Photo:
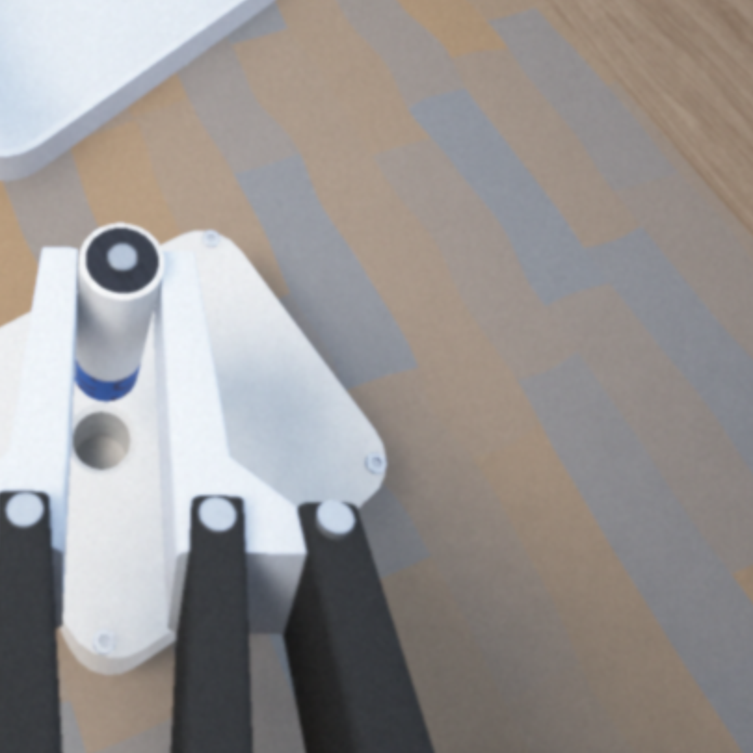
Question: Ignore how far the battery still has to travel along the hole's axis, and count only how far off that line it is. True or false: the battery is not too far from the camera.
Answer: False
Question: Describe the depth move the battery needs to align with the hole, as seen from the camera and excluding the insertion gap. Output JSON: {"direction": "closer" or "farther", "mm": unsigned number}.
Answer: {"direction": "closer", "mm": 2.0}
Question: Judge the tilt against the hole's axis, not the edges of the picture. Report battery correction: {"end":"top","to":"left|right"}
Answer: {"end":"top","to":"left"}
